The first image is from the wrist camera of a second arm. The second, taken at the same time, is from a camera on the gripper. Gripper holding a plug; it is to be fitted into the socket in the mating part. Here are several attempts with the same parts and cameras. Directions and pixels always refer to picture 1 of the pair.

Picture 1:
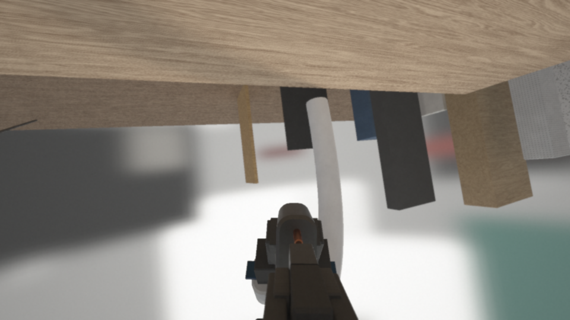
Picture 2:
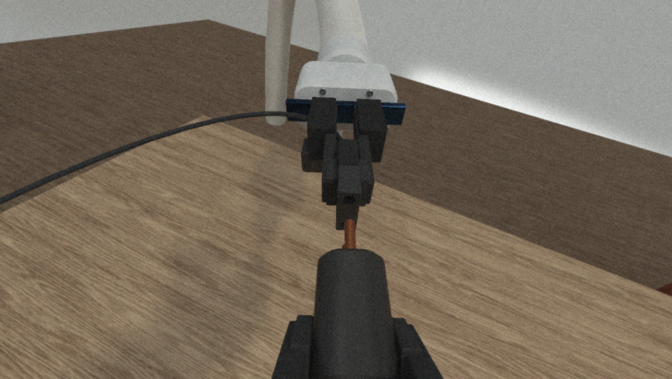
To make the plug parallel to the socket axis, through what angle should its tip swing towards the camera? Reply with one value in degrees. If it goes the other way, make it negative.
0

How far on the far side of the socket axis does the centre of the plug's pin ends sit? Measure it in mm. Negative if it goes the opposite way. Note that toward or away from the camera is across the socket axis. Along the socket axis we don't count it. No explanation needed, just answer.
0.0

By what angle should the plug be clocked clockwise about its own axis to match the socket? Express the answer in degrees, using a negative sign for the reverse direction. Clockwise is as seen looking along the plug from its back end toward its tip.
0
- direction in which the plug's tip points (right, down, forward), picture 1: [0.00, -0.01, -1.00]

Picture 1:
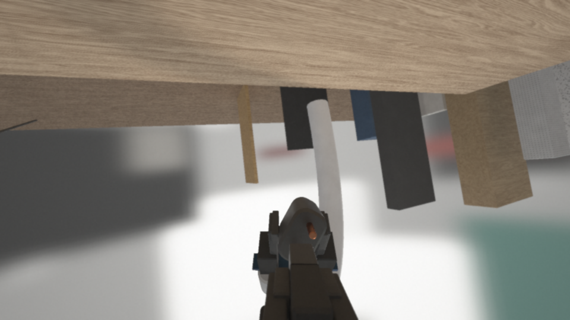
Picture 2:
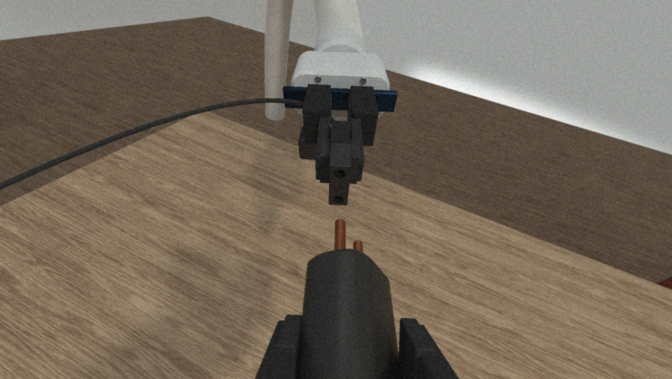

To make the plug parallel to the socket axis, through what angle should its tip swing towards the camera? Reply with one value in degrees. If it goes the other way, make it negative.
2

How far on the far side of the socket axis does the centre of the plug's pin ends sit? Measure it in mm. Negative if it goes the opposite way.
1.0

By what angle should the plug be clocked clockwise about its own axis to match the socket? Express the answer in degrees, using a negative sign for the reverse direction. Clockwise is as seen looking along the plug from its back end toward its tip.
28
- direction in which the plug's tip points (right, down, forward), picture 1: [0.00, 0.02, -1.00]

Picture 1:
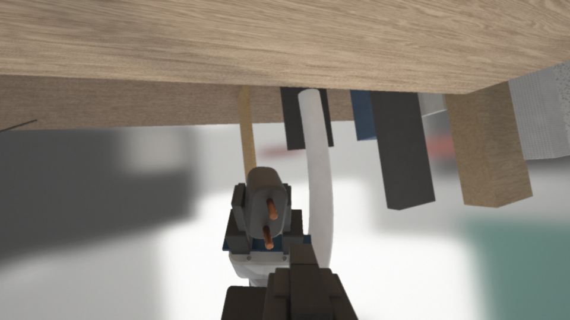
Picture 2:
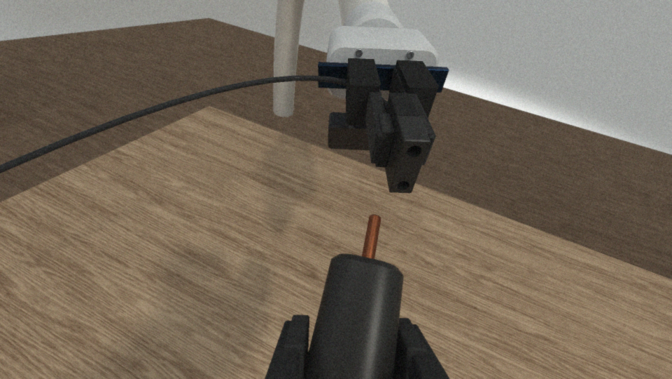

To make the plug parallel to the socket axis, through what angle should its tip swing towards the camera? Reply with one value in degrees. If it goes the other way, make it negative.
18

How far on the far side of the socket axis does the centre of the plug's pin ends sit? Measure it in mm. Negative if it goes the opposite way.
-12.9

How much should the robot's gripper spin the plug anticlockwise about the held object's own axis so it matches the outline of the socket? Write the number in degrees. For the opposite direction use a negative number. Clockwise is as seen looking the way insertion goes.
-6
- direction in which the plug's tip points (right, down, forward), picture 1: [0.21, 0.28, -0.94]

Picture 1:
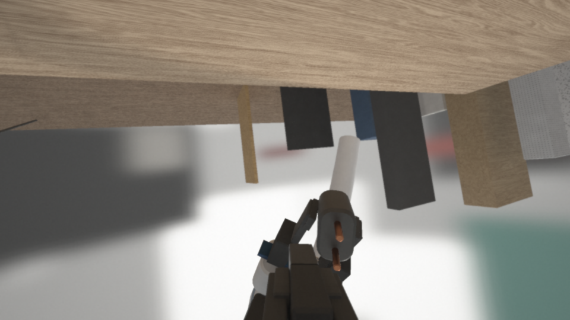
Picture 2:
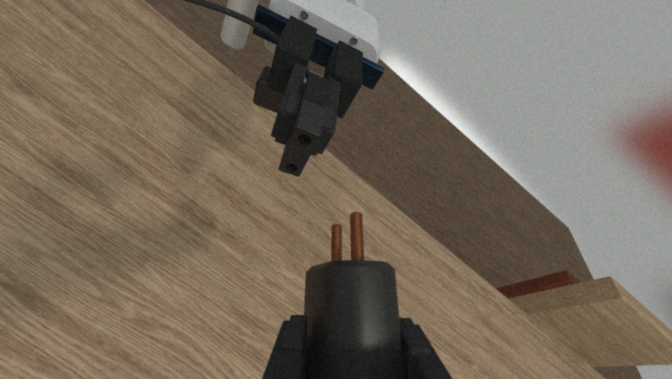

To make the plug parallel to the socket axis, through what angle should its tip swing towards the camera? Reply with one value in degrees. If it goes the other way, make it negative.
8

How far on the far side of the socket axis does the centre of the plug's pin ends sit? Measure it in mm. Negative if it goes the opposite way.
9.2

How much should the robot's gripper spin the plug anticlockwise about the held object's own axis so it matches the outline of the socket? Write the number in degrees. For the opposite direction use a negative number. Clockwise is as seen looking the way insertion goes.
-2
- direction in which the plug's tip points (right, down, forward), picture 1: [-0.17, 0.18, -0.97]

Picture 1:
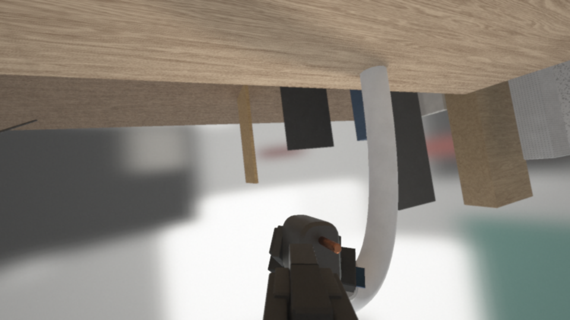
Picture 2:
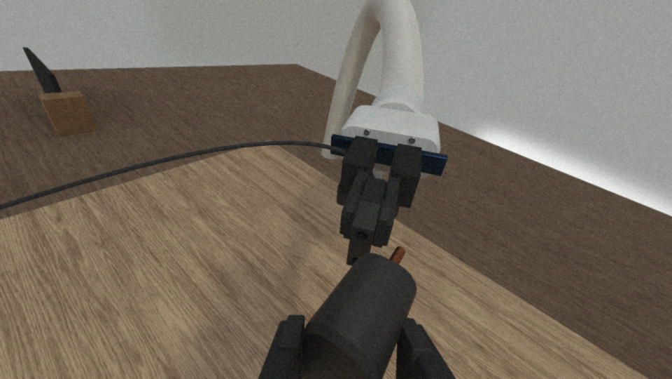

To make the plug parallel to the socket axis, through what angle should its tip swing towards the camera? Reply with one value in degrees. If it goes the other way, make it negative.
-3

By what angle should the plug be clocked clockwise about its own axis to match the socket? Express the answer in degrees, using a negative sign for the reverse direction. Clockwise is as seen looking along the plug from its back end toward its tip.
0
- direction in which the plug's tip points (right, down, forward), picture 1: [0.28, -0.16, -0.95]

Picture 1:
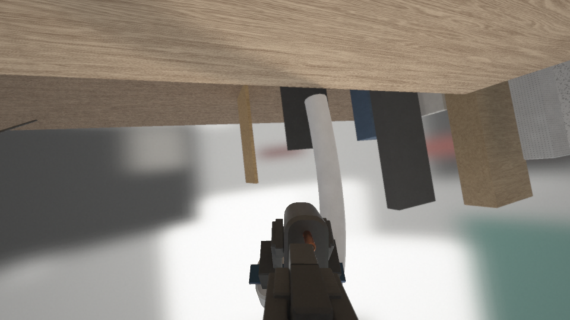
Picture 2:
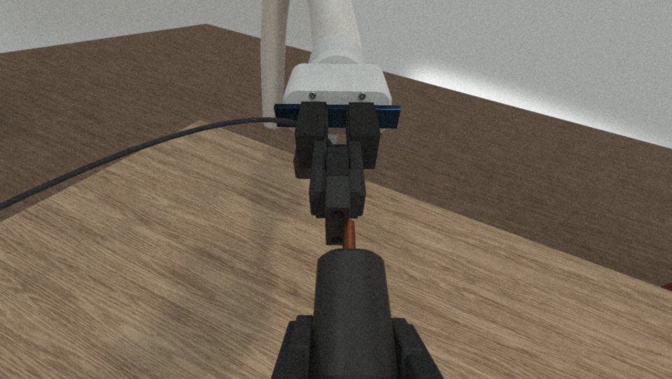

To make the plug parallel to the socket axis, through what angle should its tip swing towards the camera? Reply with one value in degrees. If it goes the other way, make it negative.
0

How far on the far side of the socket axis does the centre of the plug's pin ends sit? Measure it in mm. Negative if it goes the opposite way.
-1.6

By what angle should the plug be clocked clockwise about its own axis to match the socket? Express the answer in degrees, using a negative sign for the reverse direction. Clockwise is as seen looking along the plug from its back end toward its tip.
0
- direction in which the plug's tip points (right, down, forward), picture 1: [0.01, -0.01, -1.00]
